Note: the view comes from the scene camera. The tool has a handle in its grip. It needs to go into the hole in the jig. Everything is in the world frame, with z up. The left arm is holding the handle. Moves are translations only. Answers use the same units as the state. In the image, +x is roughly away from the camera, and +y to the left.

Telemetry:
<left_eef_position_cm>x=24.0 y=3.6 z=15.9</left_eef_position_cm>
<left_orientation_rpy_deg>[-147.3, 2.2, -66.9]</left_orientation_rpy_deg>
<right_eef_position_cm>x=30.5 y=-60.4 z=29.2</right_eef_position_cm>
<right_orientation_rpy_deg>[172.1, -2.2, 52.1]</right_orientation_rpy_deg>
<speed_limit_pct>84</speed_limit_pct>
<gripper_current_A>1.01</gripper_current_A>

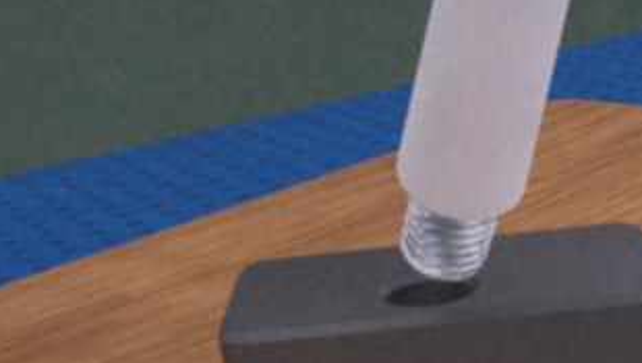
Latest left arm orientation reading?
[-147.3, 2.2, -66.9]

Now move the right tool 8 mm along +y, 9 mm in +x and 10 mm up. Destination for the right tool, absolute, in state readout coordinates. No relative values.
x=31.4 y=-59.6 z=30.2
